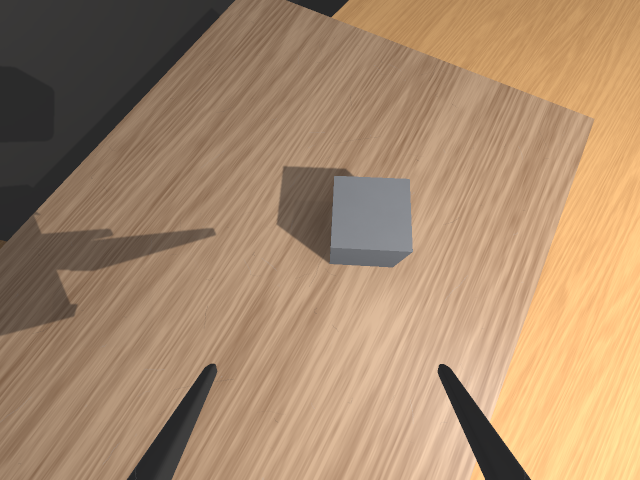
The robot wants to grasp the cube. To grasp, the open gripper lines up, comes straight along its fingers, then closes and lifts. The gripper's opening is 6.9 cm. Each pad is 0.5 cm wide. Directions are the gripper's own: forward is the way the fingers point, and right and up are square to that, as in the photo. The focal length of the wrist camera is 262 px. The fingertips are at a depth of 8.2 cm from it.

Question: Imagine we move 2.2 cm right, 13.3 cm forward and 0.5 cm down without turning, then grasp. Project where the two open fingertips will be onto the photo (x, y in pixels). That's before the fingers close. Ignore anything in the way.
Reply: (309, 230) and (397, 229)

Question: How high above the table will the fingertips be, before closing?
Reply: 3.5 cm

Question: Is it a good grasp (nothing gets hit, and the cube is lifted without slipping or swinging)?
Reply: No.
